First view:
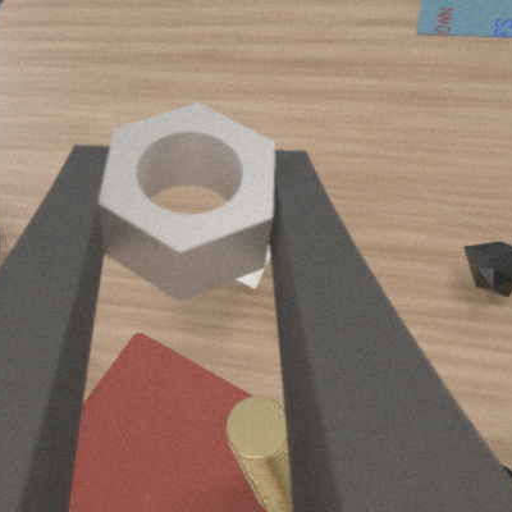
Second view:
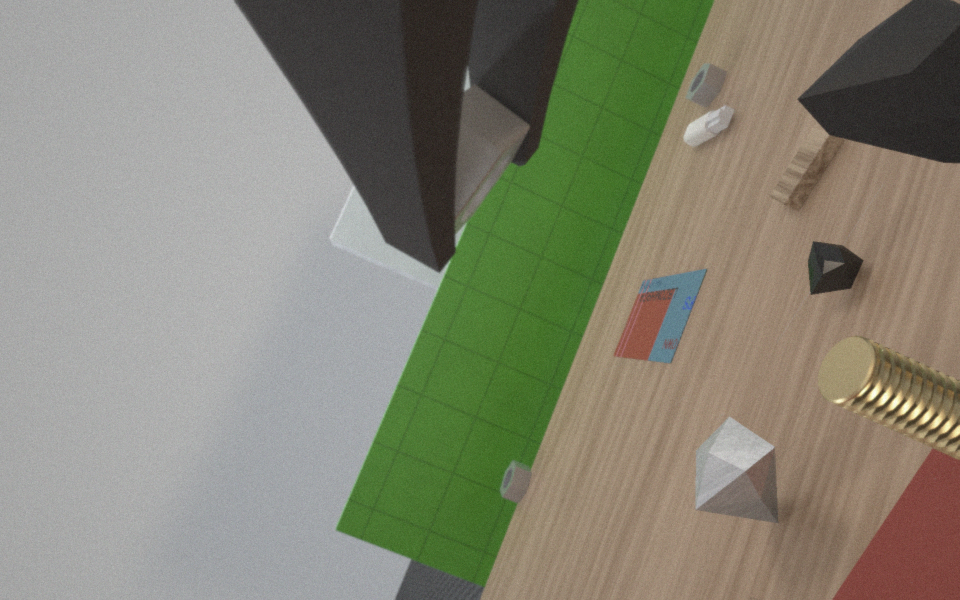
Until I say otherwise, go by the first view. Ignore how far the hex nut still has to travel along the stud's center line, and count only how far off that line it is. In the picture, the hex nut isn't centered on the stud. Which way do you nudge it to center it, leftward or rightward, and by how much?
Leftward, 3.0 mm

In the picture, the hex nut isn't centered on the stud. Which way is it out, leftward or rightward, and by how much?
Rightward, 3.0 mm

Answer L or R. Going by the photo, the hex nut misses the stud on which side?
R

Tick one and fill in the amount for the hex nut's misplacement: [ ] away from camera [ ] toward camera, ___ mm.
Toward camera, 1.6 mm

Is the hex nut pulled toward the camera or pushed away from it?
pulled

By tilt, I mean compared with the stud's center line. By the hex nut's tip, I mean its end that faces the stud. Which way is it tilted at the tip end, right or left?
left

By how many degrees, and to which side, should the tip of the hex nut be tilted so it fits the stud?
14° to the right
